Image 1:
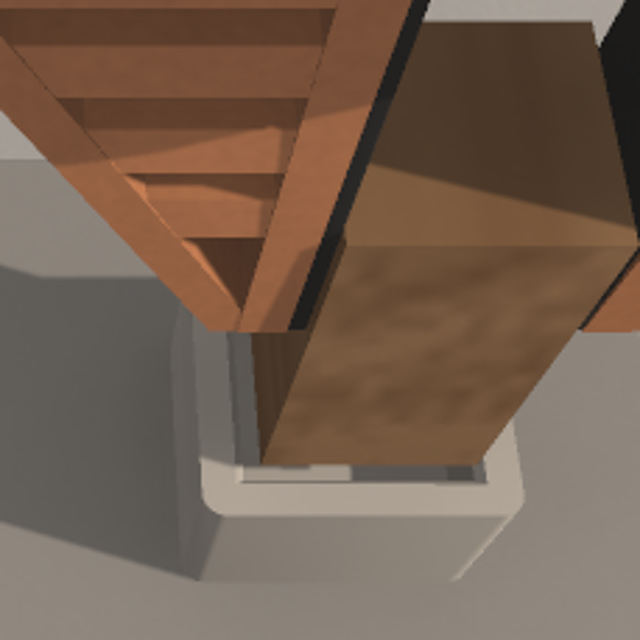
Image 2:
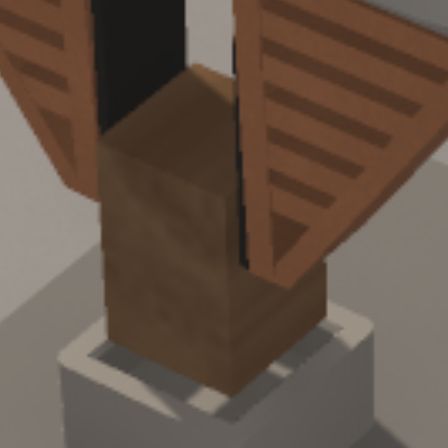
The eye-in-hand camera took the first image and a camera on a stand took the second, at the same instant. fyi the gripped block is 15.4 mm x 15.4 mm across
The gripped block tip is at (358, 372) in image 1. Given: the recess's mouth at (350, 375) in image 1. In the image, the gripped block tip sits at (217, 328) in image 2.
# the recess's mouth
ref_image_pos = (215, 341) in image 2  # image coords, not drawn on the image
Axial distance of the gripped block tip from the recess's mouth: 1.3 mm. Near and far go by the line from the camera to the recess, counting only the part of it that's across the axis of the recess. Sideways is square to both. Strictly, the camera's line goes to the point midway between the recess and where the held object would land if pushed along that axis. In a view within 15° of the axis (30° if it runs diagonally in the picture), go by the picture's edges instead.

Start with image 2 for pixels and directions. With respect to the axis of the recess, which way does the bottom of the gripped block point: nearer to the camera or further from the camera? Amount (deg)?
0 degrees
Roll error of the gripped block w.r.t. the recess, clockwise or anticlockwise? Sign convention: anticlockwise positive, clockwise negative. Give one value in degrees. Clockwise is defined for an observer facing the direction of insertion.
0
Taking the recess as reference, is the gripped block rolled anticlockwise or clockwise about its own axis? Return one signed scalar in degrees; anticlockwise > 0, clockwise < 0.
0
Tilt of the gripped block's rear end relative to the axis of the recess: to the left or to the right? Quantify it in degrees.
0 degrees
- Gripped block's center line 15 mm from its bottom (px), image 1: (422, 238)
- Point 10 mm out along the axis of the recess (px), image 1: (389, 293)
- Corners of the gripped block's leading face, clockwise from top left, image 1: (246, 284), (450, 284), (476, 465), (260, 465)
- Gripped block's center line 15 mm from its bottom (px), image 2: (212, 206)
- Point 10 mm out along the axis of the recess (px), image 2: (212, 261)
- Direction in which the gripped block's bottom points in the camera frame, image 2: [0.01, 0.71, 0.70]
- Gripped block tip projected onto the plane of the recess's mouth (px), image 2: (217, 338)
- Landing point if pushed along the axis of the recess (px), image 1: (353, 381)
